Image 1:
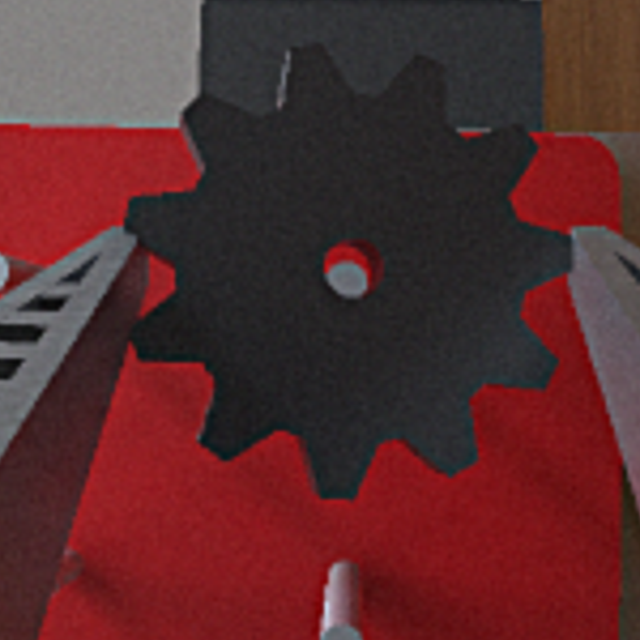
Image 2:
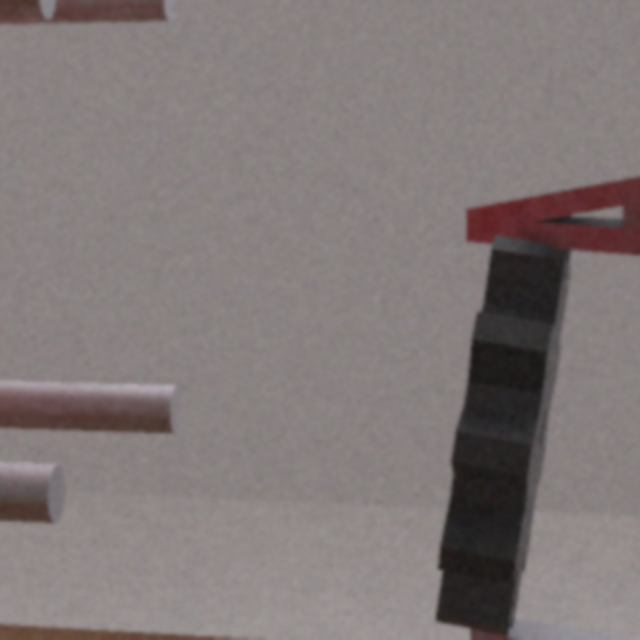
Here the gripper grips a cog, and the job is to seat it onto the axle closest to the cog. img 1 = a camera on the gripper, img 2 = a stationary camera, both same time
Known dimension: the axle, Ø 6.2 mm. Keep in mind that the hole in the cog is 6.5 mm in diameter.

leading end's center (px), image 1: (342, 273)
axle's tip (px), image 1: (346, 283)
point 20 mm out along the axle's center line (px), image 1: (344, 274)
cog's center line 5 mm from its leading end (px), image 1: (349, 270)
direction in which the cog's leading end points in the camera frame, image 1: [-0.15, 0.26, 0.95]
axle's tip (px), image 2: (176, 409)
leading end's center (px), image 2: (471, 420)
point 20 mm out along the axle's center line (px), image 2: (327, 414)
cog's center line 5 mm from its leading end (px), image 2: (511, 427)
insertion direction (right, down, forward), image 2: [-0.96, 0.00, 0.27]
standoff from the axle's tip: 38 mm
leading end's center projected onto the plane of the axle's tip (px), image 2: (173, 411)
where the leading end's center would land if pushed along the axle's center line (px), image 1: (346, 291)
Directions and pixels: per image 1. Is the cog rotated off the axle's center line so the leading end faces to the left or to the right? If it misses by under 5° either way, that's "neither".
left
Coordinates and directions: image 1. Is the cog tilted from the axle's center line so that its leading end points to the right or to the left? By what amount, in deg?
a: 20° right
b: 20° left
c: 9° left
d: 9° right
c
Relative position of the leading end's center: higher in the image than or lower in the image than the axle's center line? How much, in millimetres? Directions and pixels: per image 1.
lower, 1 mm
